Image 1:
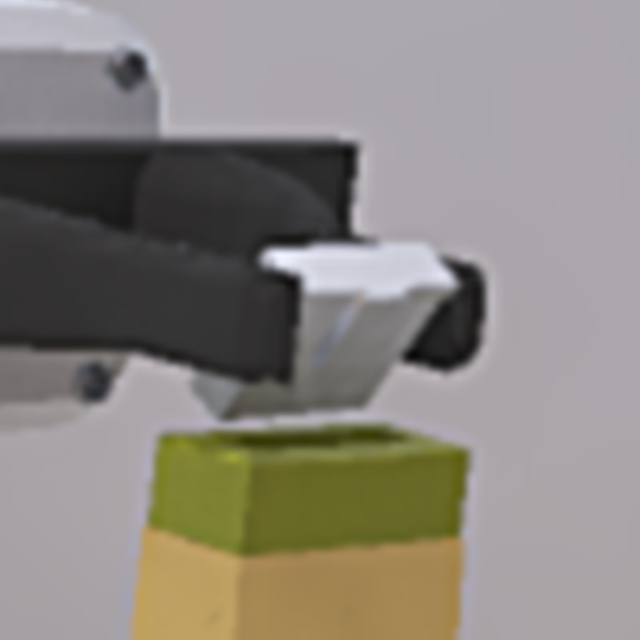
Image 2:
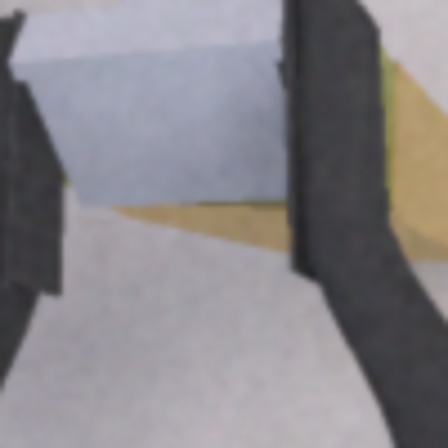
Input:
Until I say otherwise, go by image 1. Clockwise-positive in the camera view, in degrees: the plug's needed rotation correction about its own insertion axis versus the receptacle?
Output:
5°
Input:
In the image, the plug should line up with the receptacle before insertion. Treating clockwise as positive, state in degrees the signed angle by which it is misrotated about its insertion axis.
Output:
-5°
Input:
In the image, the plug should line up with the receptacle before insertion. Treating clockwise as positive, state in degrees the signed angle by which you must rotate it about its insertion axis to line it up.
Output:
+5°
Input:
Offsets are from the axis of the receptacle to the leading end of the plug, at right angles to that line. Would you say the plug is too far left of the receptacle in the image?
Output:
Yes
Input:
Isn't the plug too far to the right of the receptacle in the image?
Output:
No
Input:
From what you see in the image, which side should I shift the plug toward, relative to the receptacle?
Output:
The right
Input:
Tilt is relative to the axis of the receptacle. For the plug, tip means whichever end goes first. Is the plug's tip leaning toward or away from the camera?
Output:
It's leaning away from the camera.
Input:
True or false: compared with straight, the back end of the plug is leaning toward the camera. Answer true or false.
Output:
true
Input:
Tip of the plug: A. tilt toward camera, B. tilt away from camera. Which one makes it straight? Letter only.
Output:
A
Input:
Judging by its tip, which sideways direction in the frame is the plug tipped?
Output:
Left
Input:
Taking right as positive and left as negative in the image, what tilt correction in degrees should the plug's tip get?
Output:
23°
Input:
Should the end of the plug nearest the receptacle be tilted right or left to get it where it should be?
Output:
right
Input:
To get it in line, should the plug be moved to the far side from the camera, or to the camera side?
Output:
To the camera side, 5 mm.
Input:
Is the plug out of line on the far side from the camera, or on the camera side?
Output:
On the far side from the camera, 5 mm.
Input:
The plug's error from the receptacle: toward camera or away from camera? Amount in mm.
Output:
Away from camera, 5 mm.
